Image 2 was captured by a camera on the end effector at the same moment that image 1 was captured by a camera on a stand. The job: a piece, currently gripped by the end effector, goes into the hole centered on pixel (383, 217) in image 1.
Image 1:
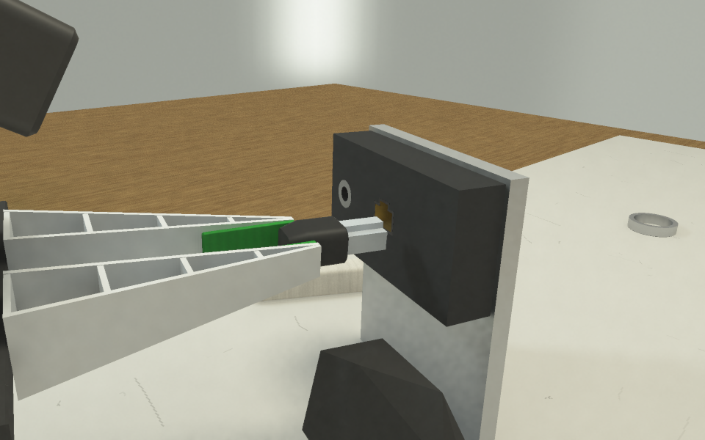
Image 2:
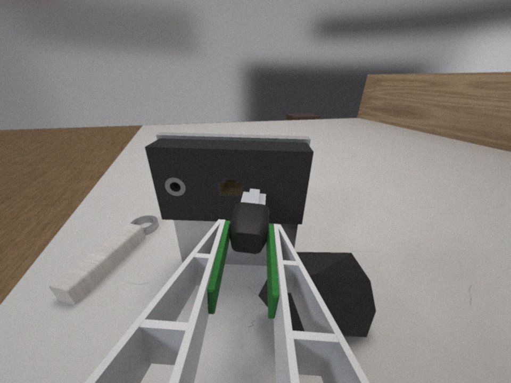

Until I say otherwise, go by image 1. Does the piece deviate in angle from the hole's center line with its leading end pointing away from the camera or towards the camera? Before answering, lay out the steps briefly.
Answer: If it were straight, the piece would be seen about 62° from end-on
It's seen about 64° from end-on
Its rear end leans 64 - 62 = 2° away from the camera, so its leading end points towards the camera
=> towards
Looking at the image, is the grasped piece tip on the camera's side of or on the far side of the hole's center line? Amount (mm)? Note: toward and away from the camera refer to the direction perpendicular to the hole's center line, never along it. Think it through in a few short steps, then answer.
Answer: Image 1: leading end at (379, 233), hole at (383, 217)
Image 2: leading end at (254, 198), hole at (230, 188)
Let g be the gap along the axis, d the offset away from image 1's camera, and s the offset downward in image 1
s ≈ 5.5 mm
In image 1 it looks 2.1 mm out along the axis: 0.87 g + 0.48 d - 0.01 s = 2.1
In image 2 it looks 13.0 mm across the axis (right is positive): -0.78 d + 0.63 s = 13.0
Solving: g = 9.2 mm, d = -12.2 mm
=> 12.2 mm to the camera's side
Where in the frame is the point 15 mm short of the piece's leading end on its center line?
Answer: (339, 239)
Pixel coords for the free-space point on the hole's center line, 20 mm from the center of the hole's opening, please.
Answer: (334, 224)
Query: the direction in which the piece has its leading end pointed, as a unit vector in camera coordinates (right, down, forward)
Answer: [0.91, -0.11, 0.40]
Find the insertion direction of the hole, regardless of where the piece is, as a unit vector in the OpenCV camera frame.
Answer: [0.89, -0.13, 0.44]
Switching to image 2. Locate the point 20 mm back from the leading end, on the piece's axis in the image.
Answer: (250, 220)
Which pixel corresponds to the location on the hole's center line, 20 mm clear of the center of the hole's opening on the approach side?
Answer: (225, 208)
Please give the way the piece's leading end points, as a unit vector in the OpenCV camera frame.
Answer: [0.07, -0.47, 0.88]
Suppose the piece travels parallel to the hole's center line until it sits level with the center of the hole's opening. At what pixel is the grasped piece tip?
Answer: (254, 189)
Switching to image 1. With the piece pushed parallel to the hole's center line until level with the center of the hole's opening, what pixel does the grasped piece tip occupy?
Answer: (402, 230)
